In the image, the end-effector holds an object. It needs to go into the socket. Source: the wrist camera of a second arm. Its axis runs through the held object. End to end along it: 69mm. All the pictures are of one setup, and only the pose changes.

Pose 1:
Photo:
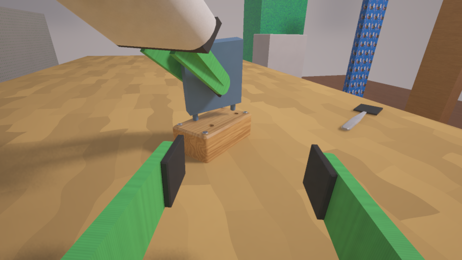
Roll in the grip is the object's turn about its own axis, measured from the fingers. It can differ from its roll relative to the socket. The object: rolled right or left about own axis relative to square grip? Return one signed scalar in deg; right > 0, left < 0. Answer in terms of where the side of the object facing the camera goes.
-26
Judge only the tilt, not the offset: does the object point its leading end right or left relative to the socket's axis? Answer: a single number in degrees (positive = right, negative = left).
1
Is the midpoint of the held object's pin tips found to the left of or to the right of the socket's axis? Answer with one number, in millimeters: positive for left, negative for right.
9.0
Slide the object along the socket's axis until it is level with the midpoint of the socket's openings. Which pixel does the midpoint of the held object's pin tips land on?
(215, 117)

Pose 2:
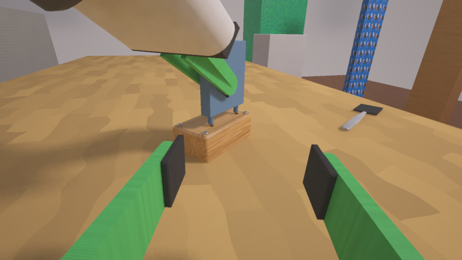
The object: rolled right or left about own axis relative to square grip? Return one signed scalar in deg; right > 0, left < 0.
0
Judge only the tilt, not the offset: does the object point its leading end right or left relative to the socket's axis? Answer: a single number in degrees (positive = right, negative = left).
0
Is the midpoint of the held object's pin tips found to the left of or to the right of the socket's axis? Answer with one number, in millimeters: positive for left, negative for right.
0.0
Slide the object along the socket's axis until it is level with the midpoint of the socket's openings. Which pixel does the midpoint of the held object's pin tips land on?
(224, 119)

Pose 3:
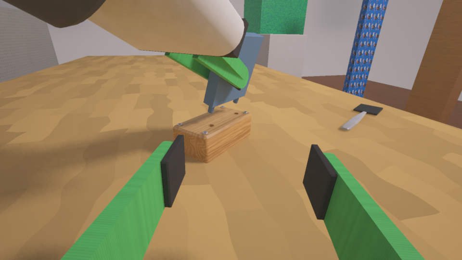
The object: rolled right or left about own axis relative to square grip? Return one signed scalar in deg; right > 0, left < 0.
0
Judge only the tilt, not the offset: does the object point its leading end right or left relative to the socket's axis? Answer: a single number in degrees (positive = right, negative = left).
-14
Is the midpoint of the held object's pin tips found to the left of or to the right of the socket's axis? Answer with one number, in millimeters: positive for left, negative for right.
0.6
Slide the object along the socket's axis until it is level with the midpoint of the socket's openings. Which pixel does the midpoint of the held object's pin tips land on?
(223, 117)

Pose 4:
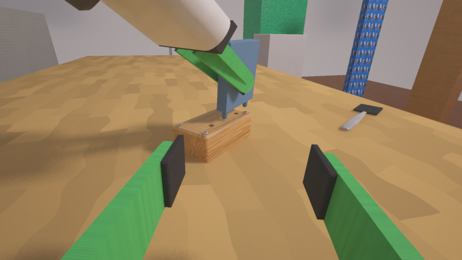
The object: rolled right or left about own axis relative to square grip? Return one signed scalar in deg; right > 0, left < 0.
18
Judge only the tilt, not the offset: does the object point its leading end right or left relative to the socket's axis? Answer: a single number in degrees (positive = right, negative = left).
-3
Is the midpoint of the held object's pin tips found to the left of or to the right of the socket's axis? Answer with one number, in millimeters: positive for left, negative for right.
-11.1
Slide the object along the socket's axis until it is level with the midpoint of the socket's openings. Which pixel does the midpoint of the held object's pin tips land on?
(235, 114)

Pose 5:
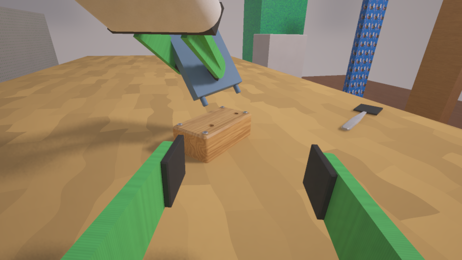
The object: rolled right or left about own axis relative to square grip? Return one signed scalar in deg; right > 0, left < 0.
-31
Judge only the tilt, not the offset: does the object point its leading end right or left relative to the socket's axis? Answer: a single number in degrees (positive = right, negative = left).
26
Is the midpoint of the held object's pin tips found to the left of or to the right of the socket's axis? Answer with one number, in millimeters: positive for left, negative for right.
0.9
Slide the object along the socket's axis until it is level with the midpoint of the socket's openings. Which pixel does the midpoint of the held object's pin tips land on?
(223, 117)

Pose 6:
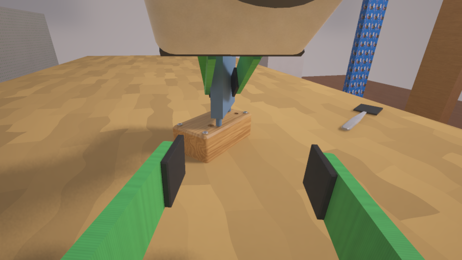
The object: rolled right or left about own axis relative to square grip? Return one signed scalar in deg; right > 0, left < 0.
-22
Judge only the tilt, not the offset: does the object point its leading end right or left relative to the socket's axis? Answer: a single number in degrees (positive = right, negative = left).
0
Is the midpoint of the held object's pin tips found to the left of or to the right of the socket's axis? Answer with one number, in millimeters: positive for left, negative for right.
0.1
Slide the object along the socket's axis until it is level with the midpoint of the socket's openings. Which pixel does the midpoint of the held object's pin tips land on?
(224, 119)

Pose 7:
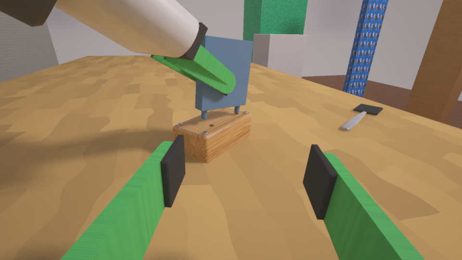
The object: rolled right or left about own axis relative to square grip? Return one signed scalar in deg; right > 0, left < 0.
0
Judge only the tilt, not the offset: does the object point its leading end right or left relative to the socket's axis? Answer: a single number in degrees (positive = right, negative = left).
-5
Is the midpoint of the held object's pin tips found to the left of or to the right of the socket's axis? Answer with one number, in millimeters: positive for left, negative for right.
2.8
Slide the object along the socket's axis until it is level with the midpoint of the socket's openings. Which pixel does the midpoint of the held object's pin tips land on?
(221, 119)

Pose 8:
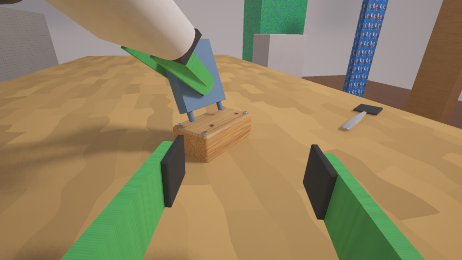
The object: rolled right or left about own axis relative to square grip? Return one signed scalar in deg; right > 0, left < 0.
0
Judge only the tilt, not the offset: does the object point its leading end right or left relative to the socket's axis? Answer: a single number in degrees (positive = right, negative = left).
16
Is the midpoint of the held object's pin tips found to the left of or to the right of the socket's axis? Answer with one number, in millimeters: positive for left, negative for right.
15.7
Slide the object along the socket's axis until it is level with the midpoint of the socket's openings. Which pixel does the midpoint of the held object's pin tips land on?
(207, 120)
